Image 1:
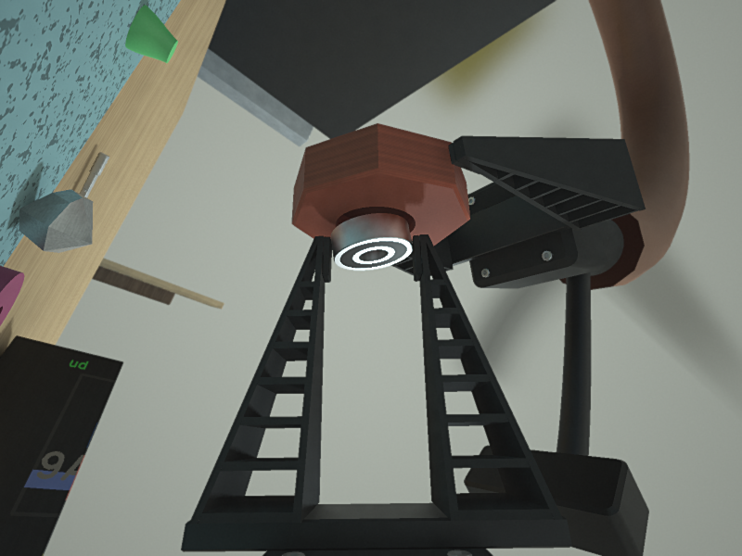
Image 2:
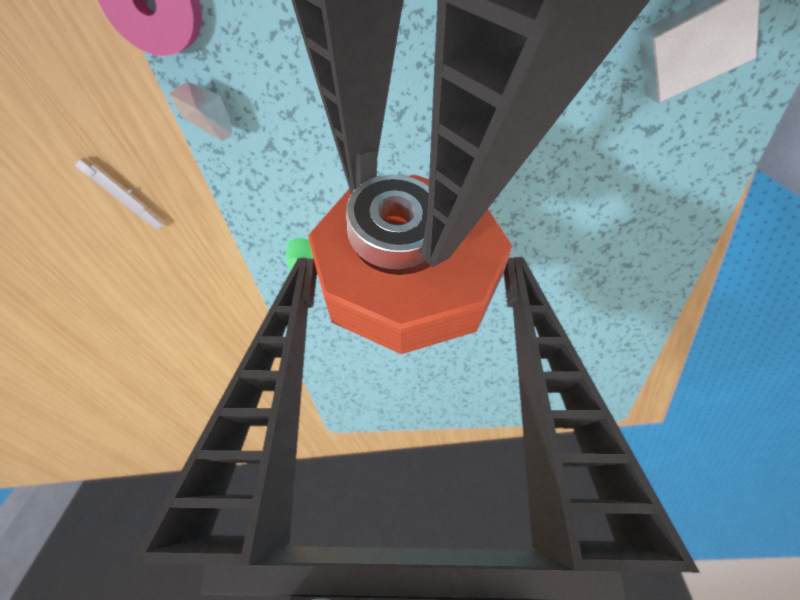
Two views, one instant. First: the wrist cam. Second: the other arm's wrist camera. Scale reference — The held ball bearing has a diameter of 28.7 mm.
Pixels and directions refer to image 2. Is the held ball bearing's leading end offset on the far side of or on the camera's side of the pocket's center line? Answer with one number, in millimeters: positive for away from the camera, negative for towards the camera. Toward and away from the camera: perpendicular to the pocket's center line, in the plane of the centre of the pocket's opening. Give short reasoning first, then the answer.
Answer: Image 2: leading end at (394, 229), pocket at (400, 237)
Image 1: leading end at (369, 233), pocket at (375, 226)
Let g be the gap along the axis, d the offset away from image 2's camera, and s the offset to the right in image 2
s ≈ -1.9 mm
In image 2 it looks 2.5 mm out along the axis: 0.69 g + 0.73 d + 0.01 s = 2.5
In image 1 it looks 2.4 mm out along the axis: 0.9 g - 0.27 d - 0.34 s = 2.4
Solving: g = 2.3 mm, d = 1.3 mm
Answer: 1.3

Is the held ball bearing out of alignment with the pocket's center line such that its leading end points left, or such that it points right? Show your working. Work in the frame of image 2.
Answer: Leading end at (394, 229)
10 mm back along its center line: (396, 208)
If it were straight, that would be at (393, 205)
The difference has a component of 3.4 px right
At about 3.49 px/mm, that's 3.4 / 3.49 = 1.0 mm
Its rear end leans asin(1.0 / 10) = 6° that way, so its leading end points left
Answer: Left

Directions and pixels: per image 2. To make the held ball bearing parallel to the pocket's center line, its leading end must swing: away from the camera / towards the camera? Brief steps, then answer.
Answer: Leading end at (394, 229)
10 mm back along its center line: (396, 208)
If it were straight, that would be at (393, 205)
The difference has a component of 2.7 px towards the camera
At about 2.4 px/mm, that's 2.7 / 2.4 = 1.1 mm
Its rear end leans asin(1.1 / 10) = 6° that way, so its leading end points away from the camera
Answer: Towards

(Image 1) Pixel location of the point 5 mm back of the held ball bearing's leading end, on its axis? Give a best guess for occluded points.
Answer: (371, 245)

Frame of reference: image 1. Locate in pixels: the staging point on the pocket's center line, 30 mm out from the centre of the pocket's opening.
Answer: (376, 306)

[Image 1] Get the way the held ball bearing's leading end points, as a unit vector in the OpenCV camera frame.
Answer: [-0.16, -0.94, 0.31]

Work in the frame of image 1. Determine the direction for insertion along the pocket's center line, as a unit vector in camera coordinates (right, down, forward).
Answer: [-0.01, -0.95, 0.30]

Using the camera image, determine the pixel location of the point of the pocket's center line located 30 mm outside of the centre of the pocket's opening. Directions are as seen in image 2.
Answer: (398, 153)

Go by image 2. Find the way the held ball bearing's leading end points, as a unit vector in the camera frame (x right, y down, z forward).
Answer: [-0.09, 0.47, 0.88]

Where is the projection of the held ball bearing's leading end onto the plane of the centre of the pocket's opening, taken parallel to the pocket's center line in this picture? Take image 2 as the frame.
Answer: (394, 235)

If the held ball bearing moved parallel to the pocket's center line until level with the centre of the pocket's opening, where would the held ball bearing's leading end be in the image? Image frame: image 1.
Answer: (369, 227)

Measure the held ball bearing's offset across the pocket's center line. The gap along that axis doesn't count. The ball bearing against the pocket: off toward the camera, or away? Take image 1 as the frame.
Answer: away

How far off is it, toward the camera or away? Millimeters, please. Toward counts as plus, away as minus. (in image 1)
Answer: -0.7 mm
